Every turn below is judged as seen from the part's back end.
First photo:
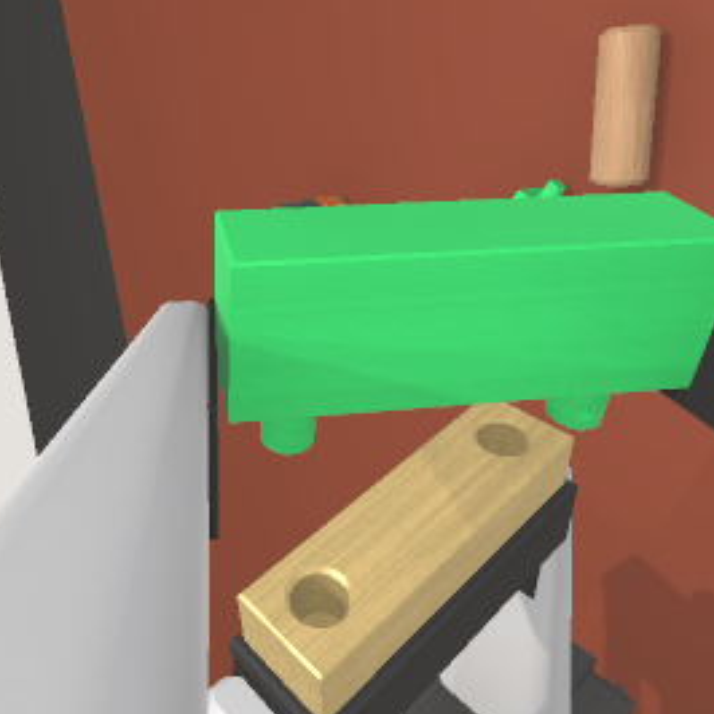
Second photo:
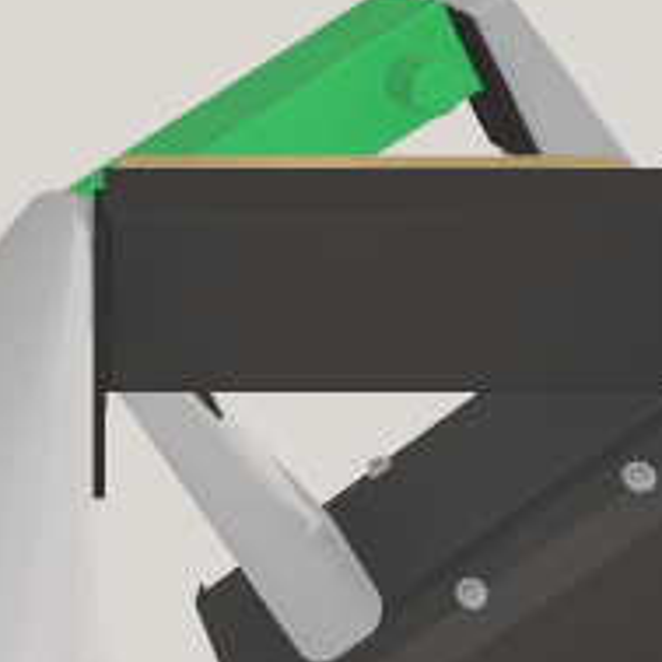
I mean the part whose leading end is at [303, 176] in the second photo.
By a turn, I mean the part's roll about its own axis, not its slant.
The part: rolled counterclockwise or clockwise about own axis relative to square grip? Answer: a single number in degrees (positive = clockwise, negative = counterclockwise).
-6.4

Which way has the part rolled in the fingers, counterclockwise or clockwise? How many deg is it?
Counterclockwise, 6.4 degrees
